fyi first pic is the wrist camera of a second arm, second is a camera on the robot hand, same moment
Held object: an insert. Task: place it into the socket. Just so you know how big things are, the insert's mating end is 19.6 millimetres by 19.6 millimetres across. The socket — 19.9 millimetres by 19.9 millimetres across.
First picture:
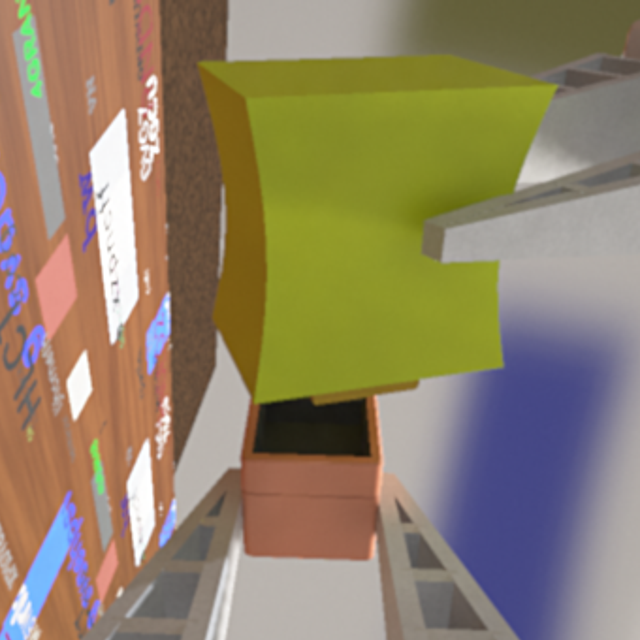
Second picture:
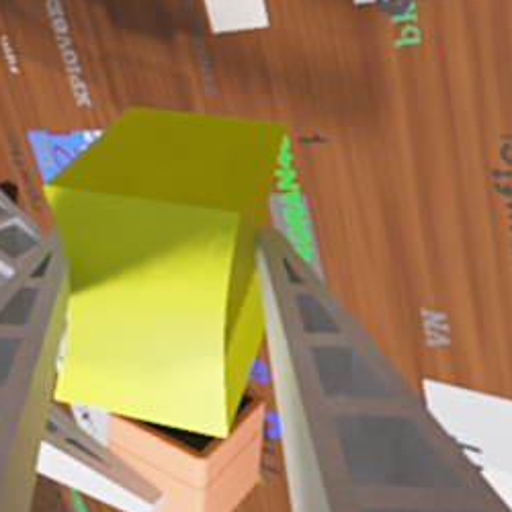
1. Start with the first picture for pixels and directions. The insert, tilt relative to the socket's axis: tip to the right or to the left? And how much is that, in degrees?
0.3° right
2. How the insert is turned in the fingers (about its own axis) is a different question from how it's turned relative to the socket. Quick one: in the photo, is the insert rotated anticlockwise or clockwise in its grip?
It's rotated clockwise in its grip.
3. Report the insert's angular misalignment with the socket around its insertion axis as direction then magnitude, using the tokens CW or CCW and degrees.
CCW 18.9
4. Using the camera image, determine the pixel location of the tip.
(347,372)
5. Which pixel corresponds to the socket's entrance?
(312,423)
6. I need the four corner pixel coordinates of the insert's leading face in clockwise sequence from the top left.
(285,356), (375,344), (414,389), (315,404)
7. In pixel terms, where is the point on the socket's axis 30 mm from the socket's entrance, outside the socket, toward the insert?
(317,274)
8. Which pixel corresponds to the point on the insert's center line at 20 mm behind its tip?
(353,267)
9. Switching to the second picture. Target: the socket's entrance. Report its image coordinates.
(186,404)
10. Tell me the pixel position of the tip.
(171,376)
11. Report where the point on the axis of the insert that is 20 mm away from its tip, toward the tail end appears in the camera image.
(173,292)
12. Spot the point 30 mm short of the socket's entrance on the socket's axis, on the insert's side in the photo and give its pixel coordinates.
(190,286)
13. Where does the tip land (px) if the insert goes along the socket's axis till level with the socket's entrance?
(170,419)
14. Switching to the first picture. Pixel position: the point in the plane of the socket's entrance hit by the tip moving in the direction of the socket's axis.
(344,424)
